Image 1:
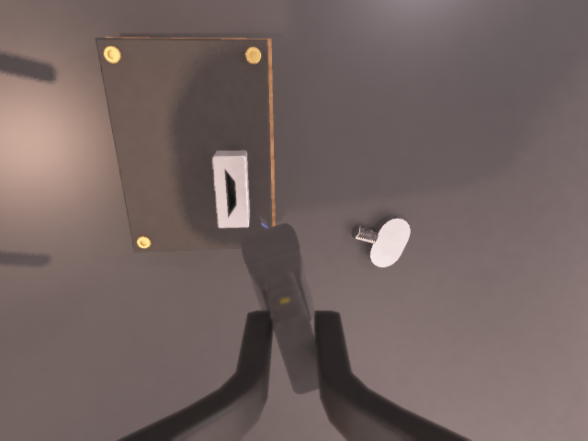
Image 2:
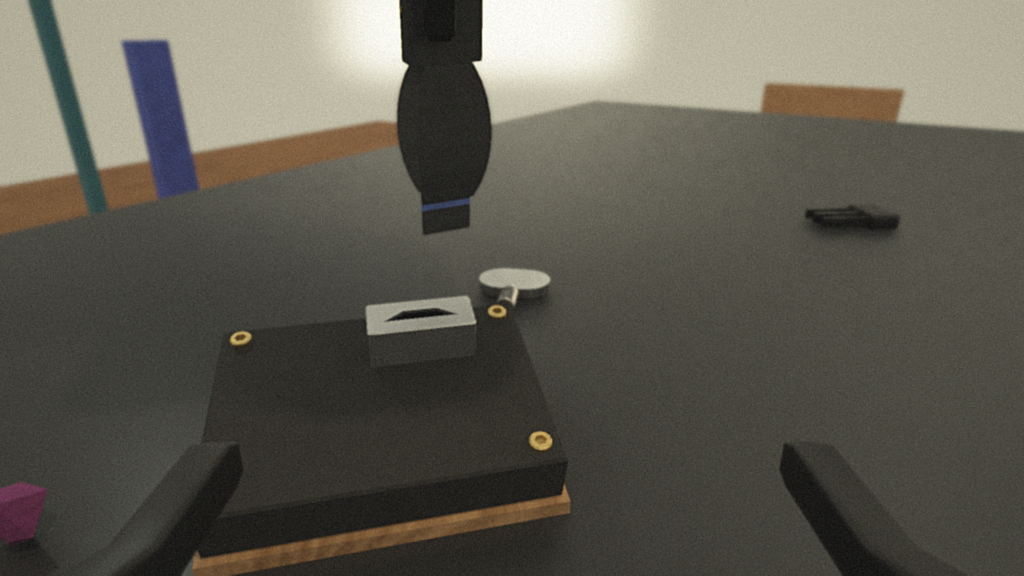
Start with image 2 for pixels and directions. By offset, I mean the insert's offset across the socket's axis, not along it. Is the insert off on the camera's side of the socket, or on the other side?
the other side
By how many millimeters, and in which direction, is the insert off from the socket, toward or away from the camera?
14.1 mm away from the camera
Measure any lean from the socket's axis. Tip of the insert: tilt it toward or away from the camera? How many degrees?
Away, 5°
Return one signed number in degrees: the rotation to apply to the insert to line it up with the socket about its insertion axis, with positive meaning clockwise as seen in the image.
13
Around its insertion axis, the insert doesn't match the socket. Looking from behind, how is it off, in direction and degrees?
Counter-clockwise by 13°
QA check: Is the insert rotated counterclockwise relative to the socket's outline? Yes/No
Yes
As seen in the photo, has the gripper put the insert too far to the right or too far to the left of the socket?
It has put it too far to the right.
